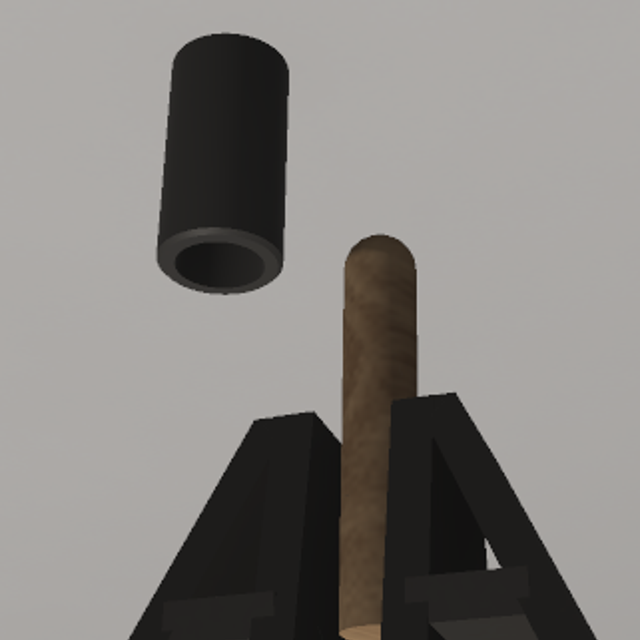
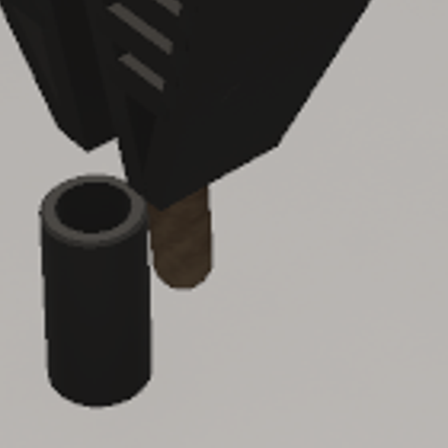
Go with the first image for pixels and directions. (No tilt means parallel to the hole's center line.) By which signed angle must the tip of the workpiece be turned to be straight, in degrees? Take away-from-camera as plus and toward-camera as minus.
+2°

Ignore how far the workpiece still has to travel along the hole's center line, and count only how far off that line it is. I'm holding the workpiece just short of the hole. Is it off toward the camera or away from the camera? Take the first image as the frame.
It's off toward the camera.

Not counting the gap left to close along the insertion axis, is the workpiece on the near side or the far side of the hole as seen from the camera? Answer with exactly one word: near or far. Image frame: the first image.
near

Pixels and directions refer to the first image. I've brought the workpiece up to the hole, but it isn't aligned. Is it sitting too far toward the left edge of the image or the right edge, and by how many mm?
The right edge, 13.1 mm

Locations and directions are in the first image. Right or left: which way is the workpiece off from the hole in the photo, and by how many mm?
Right, 13.1 mm

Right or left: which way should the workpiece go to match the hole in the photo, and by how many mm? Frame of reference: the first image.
Left, 13.1 mm
